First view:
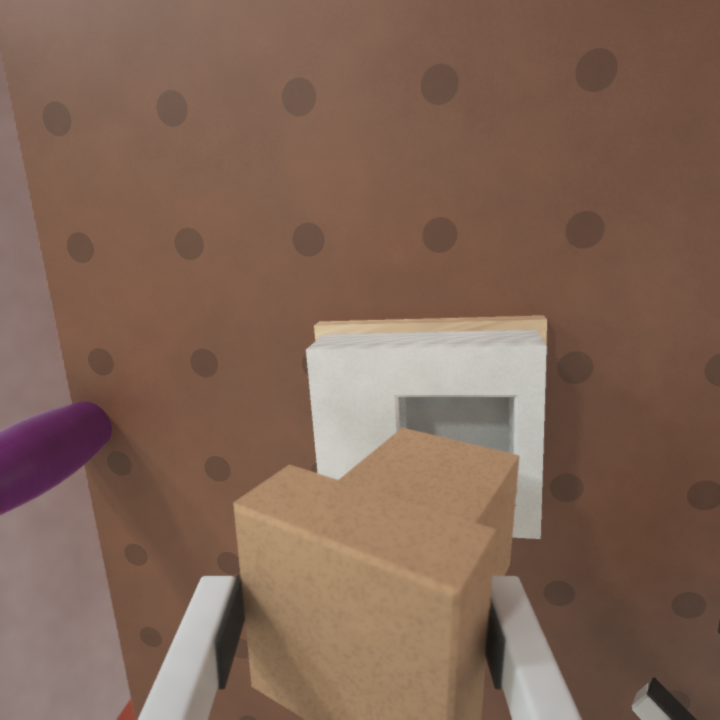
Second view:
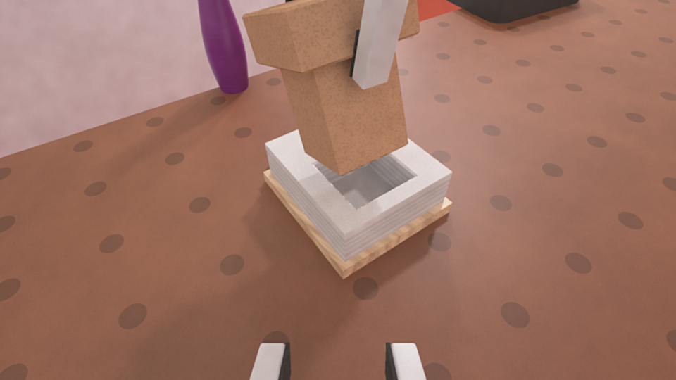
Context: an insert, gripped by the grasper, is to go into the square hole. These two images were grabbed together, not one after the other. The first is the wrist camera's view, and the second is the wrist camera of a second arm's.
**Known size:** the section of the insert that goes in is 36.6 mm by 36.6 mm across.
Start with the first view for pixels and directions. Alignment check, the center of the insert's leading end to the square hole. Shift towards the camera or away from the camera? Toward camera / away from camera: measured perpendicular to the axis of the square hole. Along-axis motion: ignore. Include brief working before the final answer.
The first view: tip at (456, 492), square hole at (456, 450)
The second view: tip at (354, 150), square hole at (363, 169)
Let g be the gap along the axis, d the offset away from the first view's camera, and s the offset to the right in the first view
s ≈ 0.4 mm
In the first view it looks 12.7 mm out along the axis: 0.43 g + 0.9 d = 12.7
In the second view it looks 8.8 mm out along the axis: 0.72 g - 0.42 d - 0.55 s = 8.8
Solving: g = 16.2 mm, d = 6.4 mm
So: Towards
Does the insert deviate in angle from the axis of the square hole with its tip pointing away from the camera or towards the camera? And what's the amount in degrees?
1° towards
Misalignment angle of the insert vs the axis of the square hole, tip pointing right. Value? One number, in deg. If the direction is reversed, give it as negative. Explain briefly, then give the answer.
Tip at (456, 492)
50 mm back along its center line: (376, 595)
If it were straight, that would be at (453, 610)
The difference has a component of 79.0 px left
At about 4.5 px/mm, that's 79.0 / 4.5 = 17.6 mm
Its back end leans asin(17.6 / 50) = 21° that way, so its tip points right
So: 21
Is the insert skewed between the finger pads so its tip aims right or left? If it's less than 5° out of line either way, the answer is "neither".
Right
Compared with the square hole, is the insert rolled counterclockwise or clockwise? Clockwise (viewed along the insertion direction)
Clockwise
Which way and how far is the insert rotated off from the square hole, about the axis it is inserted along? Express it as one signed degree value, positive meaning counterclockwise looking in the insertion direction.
-4°
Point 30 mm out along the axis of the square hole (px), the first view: (454, 497)
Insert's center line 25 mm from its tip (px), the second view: (343, 100)
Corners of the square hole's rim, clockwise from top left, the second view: (313, 163), (369, 137), (415, 175), (356, 208)
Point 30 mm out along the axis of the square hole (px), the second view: (366, 122)
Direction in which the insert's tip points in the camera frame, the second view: [0.22, 0.84, 0.49]
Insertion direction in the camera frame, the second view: [0.01, 0.68, 0.73]
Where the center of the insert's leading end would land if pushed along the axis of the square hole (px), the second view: (353, 174)
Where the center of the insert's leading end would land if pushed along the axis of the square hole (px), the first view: (456, 468)
